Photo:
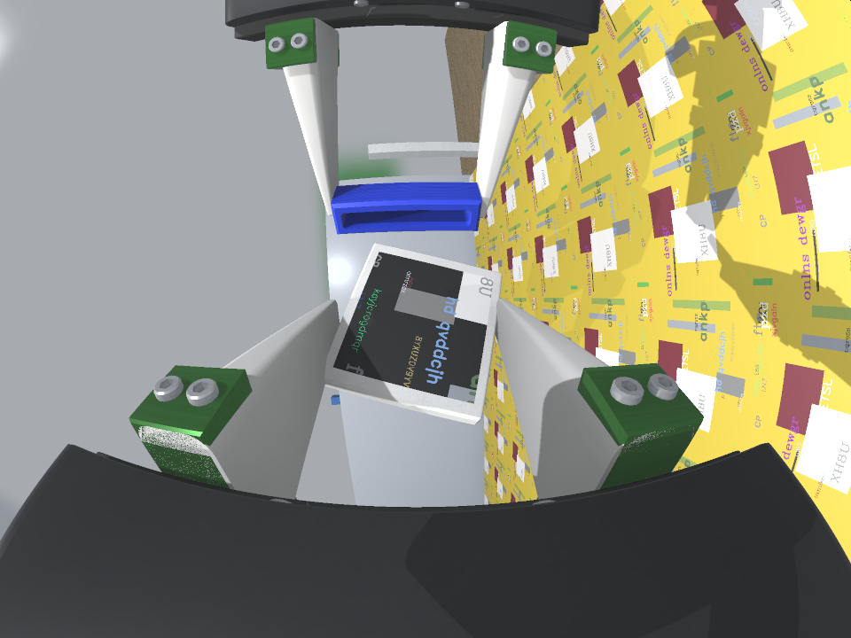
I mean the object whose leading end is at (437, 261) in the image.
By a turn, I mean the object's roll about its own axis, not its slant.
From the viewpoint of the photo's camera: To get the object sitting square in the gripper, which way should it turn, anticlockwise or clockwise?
Anticlockwise
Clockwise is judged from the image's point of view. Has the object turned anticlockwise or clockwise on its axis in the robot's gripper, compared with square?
Clockwise
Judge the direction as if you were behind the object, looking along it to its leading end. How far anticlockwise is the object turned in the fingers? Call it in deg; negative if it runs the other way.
-5
